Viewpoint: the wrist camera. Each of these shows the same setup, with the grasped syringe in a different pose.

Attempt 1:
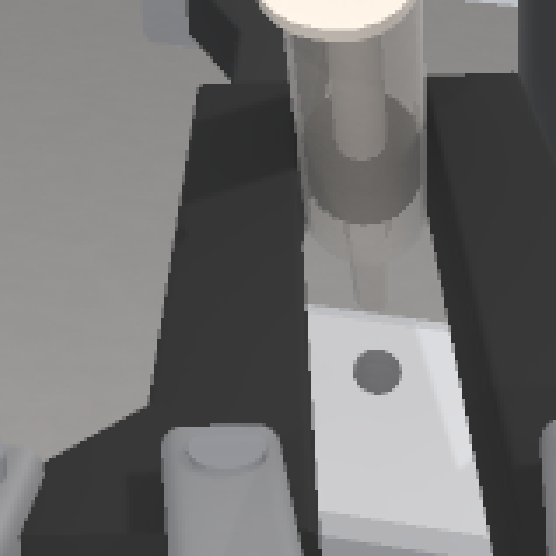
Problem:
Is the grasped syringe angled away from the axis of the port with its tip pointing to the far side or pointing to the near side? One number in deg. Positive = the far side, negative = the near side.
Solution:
-1

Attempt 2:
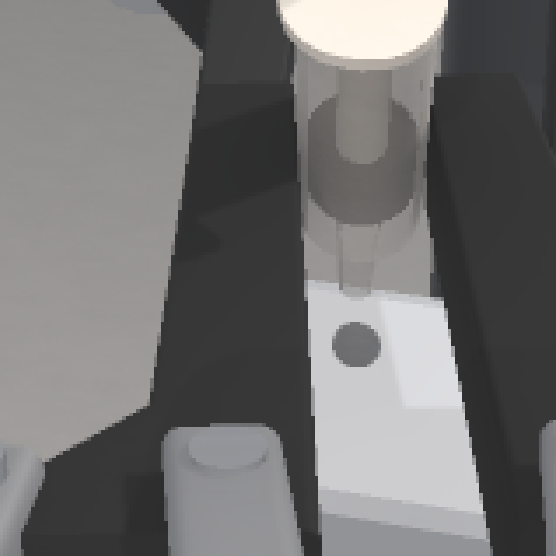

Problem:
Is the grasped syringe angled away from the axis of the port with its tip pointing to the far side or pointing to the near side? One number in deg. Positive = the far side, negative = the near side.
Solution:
1

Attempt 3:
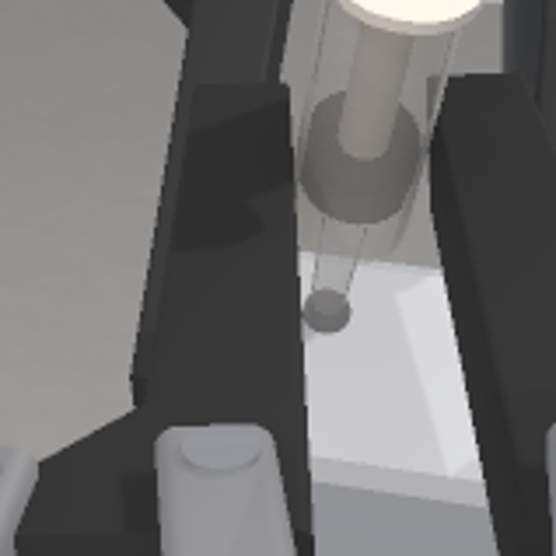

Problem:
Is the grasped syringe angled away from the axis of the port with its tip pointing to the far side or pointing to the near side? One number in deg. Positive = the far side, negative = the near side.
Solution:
-2

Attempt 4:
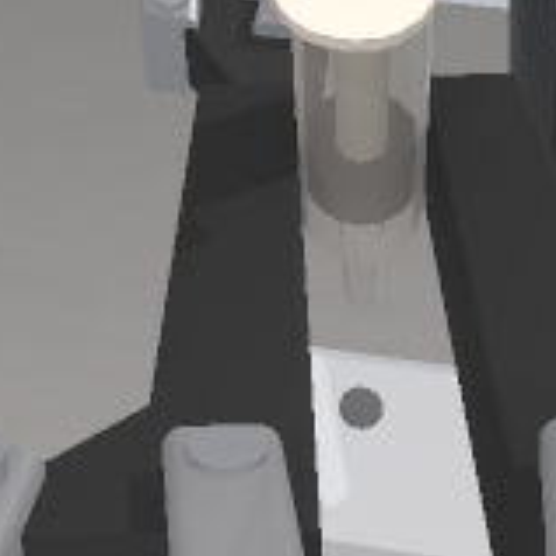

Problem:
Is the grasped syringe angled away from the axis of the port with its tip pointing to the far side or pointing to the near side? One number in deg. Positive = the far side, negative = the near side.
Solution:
0

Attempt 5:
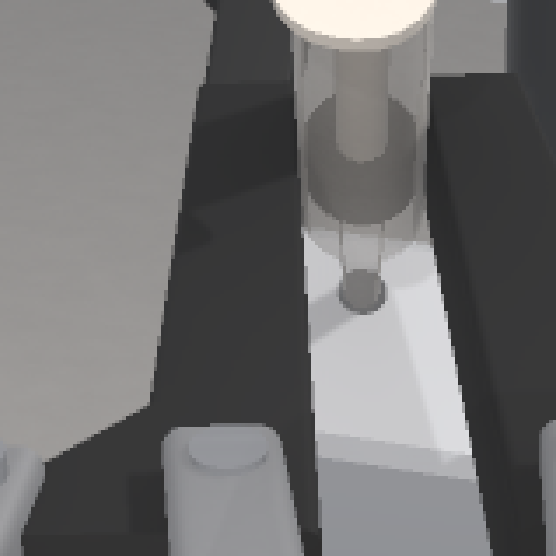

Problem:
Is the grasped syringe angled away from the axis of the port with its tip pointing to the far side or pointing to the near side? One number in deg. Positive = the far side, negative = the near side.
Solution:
0
